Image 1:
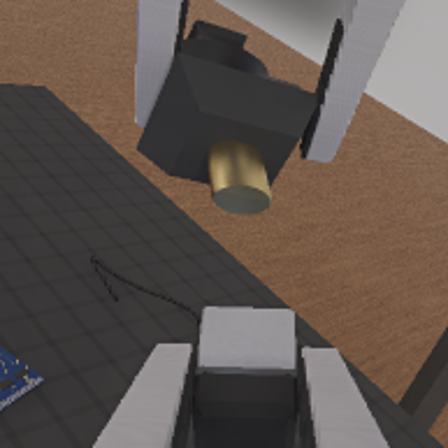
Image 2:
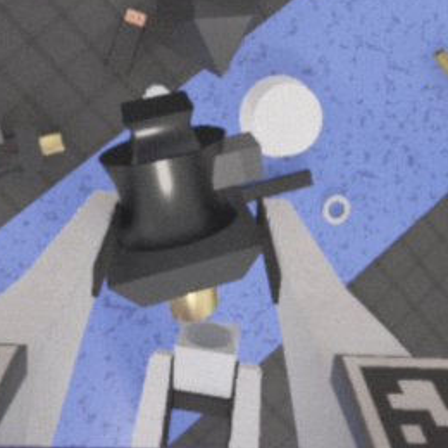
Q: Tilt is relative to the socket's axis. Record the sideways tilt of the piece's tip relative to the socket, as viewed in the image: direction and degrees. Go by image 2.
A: Right, 11°
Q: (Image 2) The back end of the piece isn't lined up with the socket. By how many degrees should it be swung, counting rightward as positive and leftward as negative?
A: +11°
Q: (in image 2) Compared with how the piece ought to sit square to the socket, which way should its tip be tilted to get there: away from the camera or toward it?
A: Toward it
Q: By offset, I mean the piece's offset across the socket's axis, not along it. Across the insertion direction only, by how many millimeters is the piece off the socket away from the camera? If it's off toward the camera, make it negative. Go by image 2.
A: -17 mm
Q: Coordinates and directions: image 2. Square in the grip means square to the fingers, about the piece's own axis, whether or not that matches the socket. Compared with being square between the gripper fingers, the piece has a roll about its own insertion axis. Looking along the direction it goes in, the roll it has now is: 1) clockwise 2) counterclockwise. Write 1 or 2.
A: 2
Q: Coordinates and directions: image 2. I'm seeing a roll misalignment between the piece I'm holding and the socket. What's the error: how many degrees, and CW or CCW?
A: 22° CCW
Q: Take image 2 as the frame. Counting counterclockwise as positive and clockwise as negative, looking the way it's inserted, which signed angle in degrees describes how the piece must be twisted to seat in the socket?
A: -22°
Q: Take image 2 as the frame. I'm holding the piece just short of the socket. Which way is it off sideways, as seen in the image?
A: Left.
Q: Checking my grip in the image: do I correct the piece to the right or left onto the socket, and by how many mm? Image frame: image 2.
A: Right, 5 mm
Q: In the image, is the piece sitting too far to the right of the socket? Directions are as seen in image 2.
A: No
